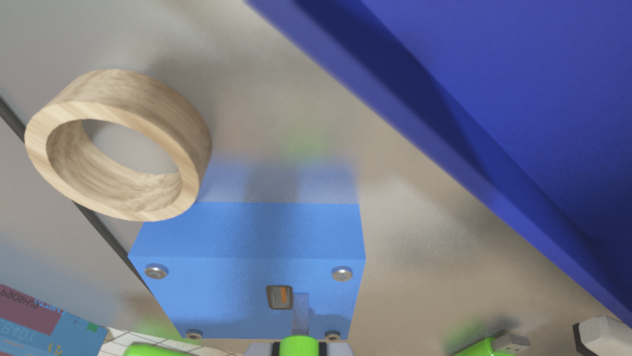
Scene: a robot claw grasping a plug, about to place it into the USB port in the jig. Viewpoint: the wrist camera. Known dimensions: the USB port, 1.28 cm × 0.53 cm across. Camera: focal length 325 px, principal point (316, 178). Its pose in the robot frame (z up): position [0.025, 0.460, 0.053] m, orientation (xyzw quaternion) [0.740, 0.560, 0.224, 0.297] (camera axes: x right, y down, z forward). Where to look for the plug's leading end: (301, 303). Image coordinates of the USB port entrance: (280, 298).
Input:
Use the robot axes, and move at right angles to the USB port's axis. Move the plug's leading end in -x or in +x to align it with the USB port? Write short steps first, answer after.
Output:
Move right ≈ -6.2 mm, along [0.35, 0.94, 0.00]
Move away from the camera ≈ -2.3 mm, along [0.94, -0.35, 0.00]
x: -6.2 × 0.35 + -2.3 × 0.94 = -4.3 mm
Answer: -x
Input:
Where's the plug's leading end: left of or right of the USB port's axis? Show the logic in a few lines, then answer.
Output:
Tip at (301, 303), USB port at (280, 298)
Gap along the axis ≈ 0.2 mm
Pushed straight in, it lands at (301, 302)
Its miss has a component of 21.4 px right
Scale that way ≈ 3.45 px/mm
Offset = 21.4 / 3.45 = 6.2 mm
Answer: Right
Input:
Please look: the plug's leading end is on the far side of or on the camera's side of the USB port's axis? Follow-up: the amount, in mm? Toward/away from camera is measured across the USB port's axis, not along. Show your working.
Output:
Tip at (301, 303), USB port at (280, 298)
Gap along the axis ≈ 0.2 mm
Pushed straight in, it lands at (301, 302)
Its miss has a component of 3.6 px away from the camera
Scale that way ≈ 1.6 px/mm
Offset = 3.6 / 1.6 = 2.2 mm
Answer: 2.2 mm to the far side
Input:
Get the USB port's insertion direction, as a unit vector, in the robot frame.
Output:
[0.00, 0.00, -1.00]
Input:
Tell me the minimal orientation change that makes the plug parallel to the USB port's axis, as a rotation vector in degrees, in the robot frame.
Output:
[0, 1, 0]
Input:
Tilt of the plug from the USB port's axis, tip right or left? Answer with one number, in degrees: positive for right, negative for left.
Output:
0
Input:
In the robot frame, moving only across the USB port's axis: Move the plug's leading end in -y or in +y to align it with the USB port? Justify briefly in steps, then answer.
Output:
Move right ≈ -6.2 mm, along [0.35, 0.94, 0.00]
Move away from the camera ≈ -2.3 mm, along [0.94, -0.35, 0.00]
y: -6.2 × 0.94 + -2.3 × -0.35 = -5.0 mm
Answer: -y
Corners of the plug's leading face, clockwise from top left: (292, 293), (308, 293), (309, 312), (294, 312)
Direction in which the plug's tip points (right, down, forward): [0.00, -0.68, 0.73]
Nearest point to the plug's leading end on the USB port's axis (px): (280, 298)
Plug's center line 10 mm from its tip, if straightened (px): (300, 339)
